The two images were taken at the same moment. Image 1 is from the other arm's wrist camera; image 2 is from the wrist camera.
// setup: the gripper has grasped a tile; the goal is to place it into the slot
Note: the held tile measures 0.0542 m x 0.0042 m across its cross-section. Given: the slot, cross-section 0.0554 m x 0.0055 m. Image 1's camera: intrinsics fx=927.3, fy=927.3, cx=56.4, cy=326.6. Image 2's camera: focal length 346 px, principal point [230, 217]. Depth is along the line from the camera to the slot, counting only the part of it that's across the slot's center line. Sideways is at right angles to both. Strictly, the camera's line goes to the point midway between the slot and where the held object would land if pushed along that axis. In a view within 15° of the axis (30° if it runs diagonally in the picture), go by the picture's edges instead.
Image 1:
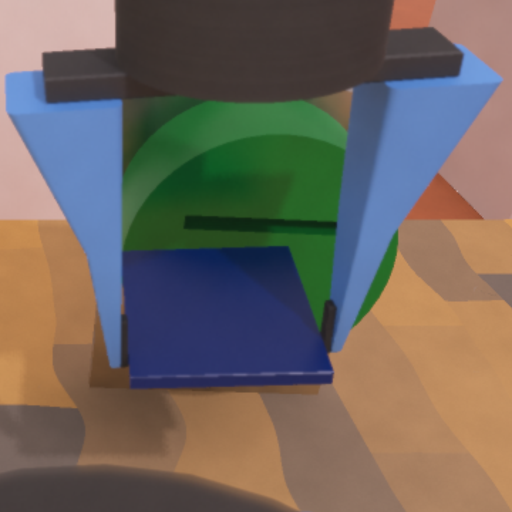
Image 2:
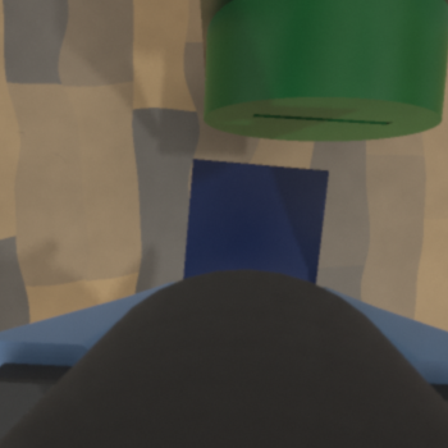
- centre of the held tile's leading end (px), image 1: [203, 253]
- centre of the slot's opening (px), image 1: [264, 225]
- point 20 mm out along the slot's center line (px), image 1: [276, 255]
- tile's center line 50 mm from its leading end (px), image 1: [223, 344]
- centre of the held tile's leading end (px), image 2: [260, 164]
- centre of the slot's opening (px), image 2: [322, 119]
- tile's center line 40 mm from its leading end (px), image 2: [250, 262]
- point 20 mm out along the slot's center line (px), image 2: [318, 169]
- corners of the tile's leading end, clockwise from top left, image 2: [193, 158], [329, 170], [326, 171], [194, 159]
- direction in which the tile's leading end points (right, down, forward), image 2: [0.09, -0.99, -0.08]
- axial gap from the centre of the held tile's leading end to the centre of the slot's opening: 19.2 mm
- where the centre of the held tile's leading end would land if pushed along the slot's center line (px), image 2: [263, 116]
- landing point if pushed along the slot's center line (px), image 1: [195, 224]

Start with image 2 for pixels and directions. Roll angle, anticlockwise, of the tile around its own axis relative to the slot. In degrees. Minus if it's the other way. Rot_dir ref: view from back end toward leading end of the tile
6

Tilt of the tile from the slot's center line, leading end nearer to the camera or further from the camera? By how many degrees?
further, 1 degree

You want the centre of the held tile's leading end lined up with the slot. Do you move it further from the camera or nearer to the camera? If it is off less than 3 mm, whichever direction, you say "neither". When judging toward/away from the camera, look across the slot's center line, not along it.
further

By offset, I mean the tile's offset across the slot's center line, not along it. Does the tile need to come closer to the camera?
No.

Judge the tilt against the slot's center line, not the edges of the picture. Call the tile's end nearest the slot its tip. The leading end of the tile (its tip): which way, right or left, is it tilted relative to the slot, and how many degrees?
Right, 2°

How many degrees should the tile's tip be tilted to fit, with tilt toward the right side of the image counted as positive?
-2°

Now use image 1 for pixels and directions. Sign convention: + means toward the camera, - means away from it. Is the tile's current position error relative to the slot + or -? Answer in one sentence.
The error is +.

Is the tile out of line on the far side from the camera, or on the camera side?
On the camera side, 9.9 mm.
